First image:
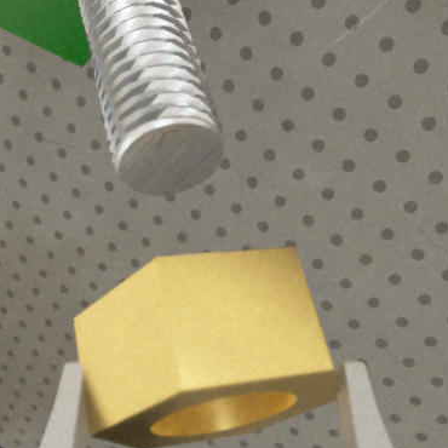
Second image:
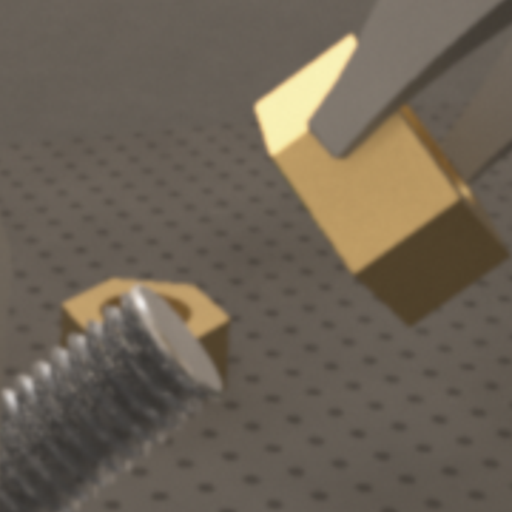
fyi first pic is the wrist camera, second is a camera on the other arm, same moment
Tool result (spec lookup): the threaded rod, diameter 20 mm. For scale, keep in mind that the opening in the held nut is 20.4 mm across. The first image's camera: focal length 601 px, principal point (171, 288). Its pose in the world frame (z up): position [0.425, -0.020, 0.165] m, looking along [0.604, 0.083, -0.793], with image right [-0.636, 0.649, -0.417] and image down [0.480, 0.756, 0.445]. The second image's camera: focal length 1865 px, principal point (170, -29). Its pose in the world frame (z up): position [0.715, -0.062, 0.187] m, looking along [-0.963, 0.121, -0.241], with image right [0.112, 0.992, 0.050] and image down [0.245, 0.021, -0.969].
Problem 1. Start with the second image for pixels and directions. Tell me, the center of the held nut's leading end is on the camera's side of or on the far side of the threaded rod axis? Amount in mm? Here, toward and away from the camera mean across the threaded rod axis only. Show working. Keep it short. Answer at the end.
The second image: leading end at (330, 215), threaded rod at (180, 337)
The first image: leading end at (198, 304), threaded rod at (171, 161)
Let g be the gap along the axis, d the offset away from the second image's camera, and s the offset downward in the second image
s ≈ -0.3 mm
In the second image it looks 26.3 mm out along the axis: 0.98 g + 0.19 d = 26.3
In the first image it looks -1.7 mm across the axis (right is positive): 0.96 d + 0.27 s = -1.7
Solving: g = 27.2 mm, d = -1.7 mm
Answer: camera's side, 1.7 mm

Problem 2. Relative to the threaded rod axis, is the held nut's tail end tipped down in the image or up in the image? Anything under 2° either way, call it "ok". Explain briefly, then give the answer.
Leading end at (330, 215)
10 mm back along its center line: (388, 173)
If it were straight, that would be at (386, 170)
The difference has a component of 3.5 px down in the image
At about 7.38 px/mm, that's 3.5 / 7.38 = 0.5 mm
Its tail end leans asin(0.5 / 10) = 3° that way, so its leading end points up in the image
Answer: down

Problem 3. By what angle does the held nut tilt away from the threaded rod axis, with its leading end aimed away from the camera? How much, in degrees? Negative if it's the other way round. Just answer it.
2

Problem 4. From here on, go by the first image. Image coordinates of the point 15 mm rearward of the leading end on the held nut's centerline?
(220, 401)

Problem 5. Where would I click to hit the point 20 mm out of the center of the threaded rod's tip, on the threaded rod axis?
(198, 260)

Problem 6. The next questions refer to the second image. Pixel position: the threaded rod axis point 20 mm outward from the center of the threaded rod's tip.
(292, 248)

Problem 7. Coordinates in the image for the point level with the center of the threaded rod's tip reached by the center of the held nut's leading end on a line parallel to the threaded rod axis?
(177, 337)

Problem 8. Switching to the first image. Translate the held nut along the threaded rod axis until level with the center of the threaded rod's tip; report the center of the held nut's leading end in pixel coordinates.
(162, 165)
